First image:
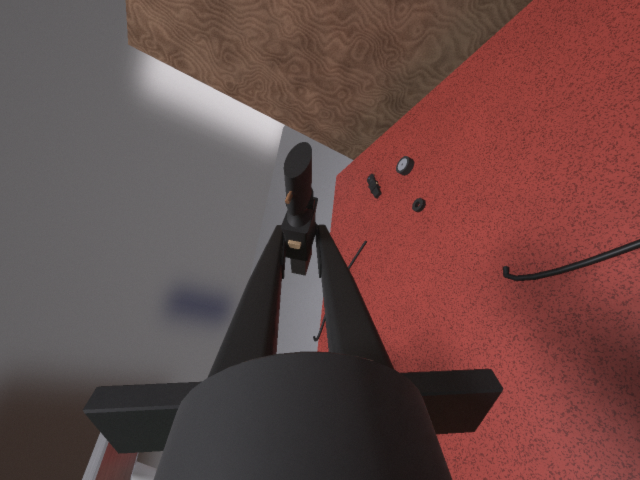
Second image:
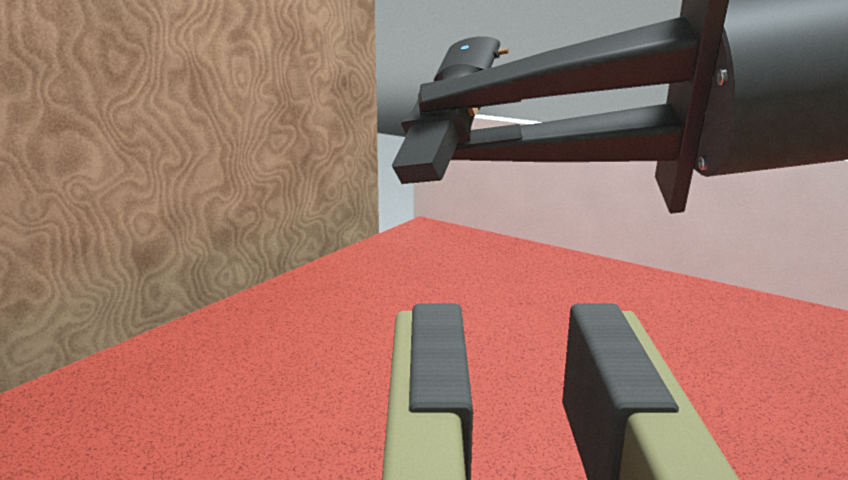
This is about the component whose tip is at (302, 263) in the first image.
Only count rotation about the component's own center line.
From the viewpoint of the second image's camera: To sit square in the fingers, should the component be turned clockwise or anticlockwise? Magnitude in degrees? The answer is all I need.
clockwise, 15 deg
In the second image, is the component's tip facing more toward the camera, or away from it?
toward
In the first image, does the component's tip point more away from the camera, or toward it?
away
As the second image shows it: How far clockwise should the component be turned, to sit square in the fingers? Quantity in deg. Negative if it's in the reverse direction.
15
